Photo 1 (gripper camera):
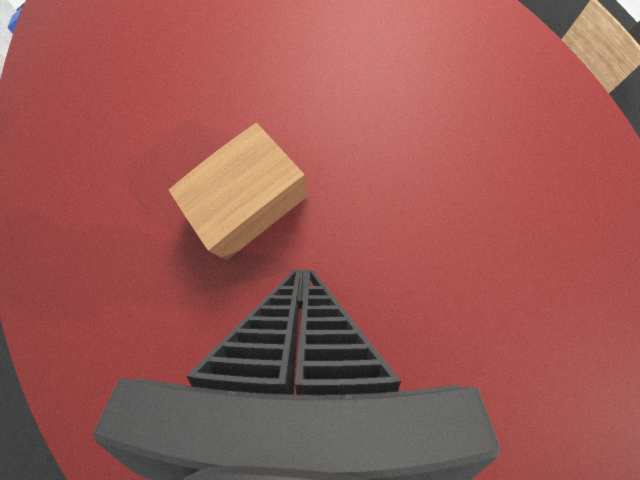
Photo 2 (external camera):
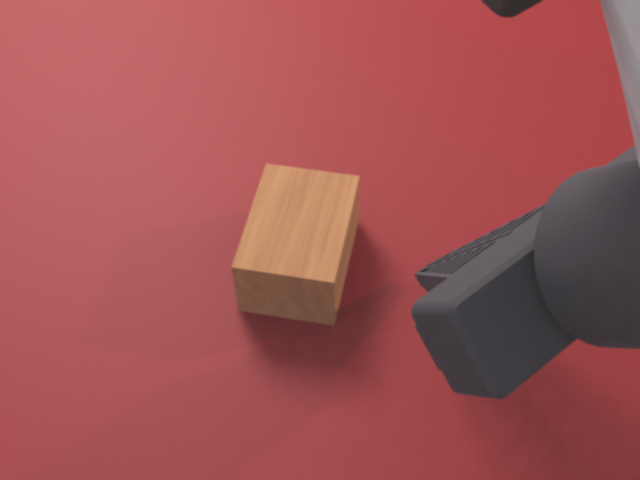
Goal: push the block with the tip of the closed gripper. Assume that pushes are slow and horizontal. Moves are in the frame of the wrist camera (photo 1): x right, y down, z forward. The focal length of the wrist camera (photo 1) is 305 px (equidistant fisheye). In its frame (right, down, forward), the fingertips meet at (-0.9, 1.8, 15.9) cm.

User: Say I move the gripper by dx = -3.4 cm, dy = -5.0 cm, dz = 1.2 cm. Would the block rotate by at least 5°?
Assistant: Yes.

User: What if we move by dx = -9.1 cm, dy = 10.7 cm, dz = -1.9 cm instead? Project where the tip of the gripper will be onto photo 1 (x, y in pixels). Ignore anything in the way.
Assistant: (158, 443)
